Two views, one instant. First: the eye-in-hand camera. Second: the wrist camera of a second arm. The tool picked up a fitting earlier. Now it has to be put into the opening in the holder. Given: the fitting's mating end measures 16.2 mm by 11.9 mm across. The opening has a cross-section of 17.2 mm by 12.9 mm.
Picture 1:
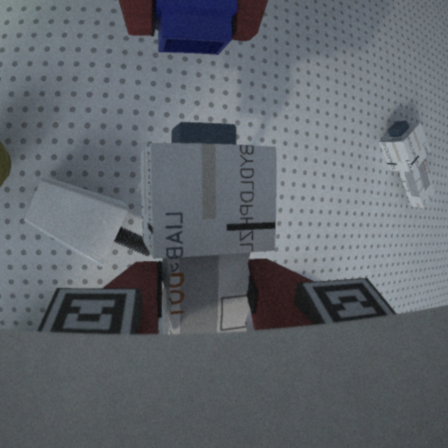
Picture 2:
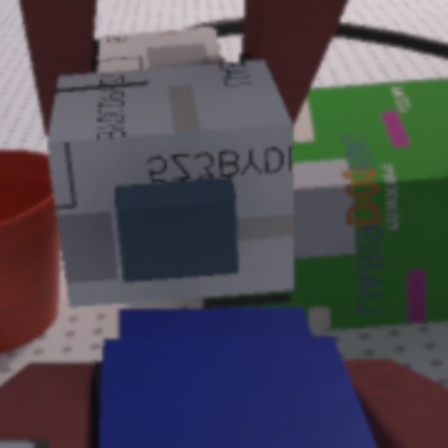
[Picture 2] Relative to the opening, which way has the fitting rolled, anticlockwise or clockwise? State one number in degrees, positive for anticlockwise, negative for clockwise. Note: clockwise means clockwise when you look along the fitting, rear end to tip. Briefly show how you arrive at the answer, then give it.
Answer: Across its tip, its midline runs from (121, 246) to (235, 237)
Matched to the opening, that would run from (121, 242) to (235, 242)
So it's rolled about 5° clockwise
=> -5
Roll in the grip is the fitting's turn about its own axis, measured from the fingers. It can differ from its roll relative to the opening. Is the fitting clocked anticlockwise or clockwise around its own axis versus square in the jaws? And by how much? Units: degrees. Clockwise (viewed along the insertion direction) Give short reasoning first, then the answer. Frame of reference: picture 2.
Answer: Across its tip, its midline runs from (121, 246) to (235, 237)
Square in the fingers, that would run from (121, 237) to (234, 246)
So it's rolled about 10° clockwise
=> Clockwise, 10°
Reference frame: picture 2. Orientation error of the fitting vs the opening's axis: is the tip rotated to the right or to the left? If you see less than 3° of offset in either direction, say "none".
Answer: none
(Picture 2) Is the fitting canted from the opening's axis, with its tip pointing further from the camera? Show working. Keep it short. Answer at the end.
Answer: Tip at (178, 242)
50 mm back along its center line: (163, 110)
If it were straight, that would be at (163, 133)
The difference has a component of 22.7 px nearer to the camera
At about 5.24 px/mm, that's 22.7 / 5.24 = 4.3 mm
Its rear end leans asin(4.3 / 50) = 5° that way, so its tip points further from the camera
=> Yes
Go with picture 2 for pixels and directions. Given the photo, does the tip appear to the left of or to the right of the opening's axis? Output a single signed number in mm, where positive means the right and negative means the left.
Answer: -1.3
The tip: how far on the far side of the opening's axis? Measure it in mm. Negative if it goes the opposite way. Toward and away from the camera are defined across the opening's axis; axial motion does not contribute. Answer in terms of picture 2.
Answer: -4.7
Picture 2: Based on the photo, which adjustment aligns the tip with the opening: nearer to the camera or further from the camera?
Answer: Further
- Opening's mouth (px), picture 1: (192, 46)
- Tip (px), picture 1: (202, 125)
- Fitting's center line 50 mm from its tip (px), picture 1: (203, 292)
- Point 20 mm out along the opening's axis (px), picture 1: (193, 108)
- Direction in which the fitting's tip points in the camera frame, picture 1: [-0.01, -0.99, -0.16]
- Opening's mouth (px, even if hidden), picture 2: (208, 368)
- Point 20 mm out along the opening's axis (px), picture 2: (195, 290)
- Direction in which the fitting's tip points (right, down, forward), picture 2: [0.00, 0.48, -0.88]
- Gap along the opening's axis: 25.6 mm
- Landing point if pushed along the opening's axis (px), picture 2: (191, 334)
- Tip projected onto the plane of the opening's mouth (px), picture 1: (202, 42)
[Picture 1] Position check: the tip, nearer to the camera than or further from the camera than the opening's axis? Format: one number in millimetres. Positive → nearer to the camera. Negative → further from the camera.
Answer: 4.0
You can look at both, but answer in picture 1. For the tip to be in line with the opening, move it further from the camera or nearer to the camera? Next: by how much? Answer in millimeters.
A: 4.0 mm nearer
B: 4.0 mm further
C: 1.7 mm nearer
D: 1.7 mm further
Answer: B
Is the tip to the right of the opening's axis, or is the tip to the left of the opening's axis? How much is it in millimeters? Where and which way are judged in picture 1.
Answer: Right, 2.8 mm
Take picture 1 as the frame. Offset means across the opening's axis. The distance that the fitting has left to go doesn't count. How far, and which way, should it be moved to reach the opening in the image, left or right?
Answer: 2.8 mm left
